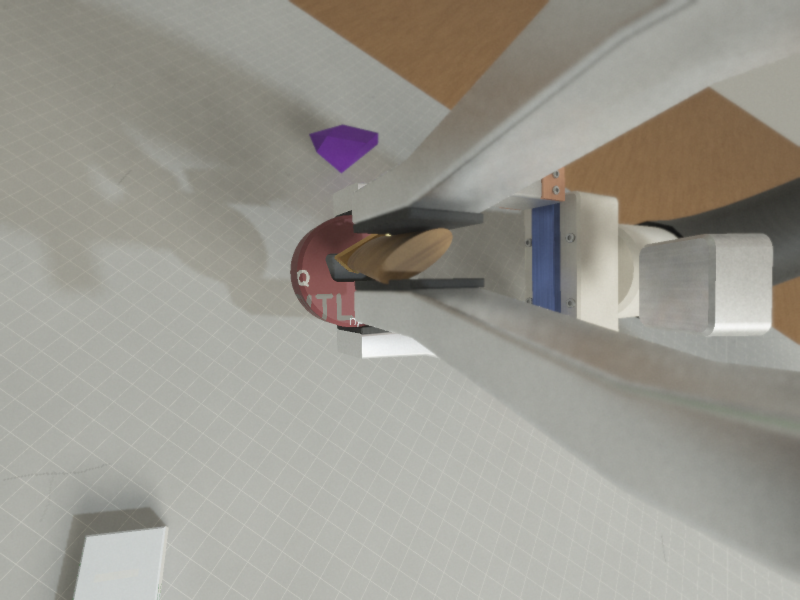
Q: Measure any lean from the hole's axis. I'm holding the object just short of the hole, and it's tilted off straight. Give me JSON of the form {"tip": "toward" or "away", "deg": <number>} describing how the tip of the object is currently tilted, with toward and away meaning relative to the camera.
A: {"tip": "away", "deg": 3}
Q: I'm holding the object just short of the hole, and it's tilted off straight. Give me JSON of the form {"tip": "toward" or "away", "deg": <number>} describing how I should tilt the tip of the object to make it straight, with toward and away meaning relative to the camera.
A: {"tip": "toward", "deg": 3}
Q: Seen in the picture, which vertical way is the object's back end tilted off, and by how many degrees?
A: Down, 5°
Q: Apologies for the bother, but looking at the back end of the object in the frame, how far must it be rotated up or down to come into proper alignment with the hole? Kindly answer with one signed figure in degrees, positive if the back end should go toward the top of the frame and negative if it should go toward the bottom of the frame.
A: +5°
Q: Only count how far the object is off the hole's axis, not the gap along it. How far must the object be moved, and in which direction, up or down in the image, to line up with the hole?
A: 5.2 mm down
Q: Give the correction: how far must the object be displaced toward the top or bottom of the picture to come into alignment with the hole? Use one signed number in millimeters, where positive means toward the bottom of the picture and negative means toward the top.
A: +5.2 mm
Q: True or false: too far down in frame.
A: False
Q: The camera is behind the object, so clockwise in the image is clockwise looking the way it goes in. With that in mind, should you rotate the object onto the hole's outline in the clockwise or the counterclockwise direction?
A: Rotate it in the clockwise direction.
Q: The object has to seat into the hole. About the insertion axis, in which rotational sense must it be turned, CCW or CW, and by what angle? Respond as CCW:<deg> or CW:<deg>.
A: CW:31
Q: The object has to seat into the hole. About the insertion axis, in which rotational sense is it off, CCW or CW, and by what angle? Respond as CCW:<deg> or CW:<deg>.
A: CCW:31
